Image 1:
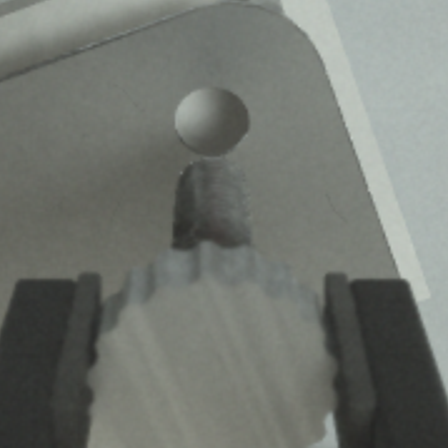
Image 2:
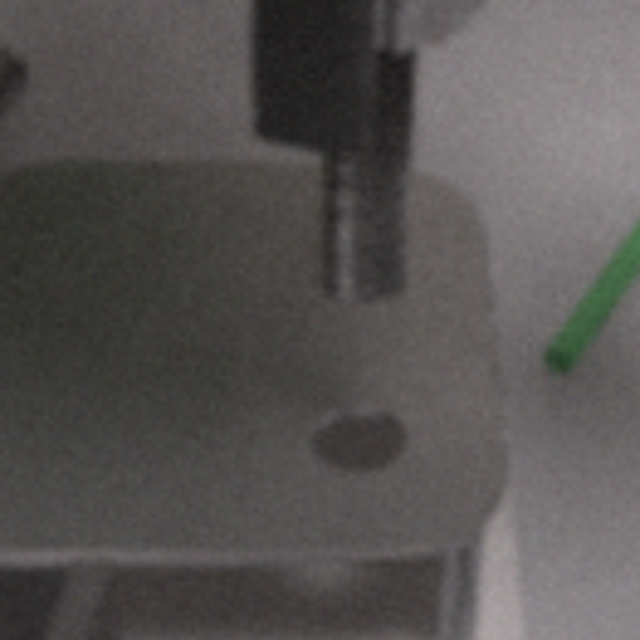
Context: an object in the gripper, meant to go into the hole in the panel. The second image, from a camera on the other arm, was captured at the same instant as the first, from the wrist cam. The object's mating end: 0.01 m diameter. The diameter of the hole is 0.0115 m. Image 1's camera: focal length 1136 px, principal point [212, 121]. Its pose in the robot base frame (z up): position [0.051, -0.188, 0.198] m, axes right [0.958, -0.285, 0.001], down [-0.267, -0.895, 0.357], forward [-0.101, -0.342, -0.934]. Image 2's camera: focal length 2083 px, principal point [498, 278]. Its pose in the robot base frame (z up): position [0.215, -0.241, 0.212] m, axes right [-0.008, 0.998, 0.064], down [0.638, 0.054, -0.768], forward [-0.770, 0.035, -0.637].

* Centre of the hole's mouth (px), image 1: [212, 122]
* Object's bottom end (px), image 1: [212, 189]
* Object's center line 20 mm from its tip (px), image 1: [212, 259]
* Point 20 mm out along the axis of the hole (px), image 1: [212, 174]
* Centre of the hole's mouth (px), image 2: [359, 438]
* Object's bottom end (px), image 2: [363, 281]
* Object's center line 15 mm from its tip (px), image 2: [366, 176]
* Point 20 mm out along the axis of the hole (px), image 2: [362, 313]
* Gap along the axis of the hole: 24.8 mm
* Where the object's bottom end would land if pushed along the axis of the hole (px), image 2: [359, 438]
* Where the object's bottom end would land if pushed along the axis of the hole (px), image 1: [212, 122]
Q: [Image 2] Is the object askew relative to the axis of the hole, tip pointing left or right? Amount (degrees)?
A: 0°
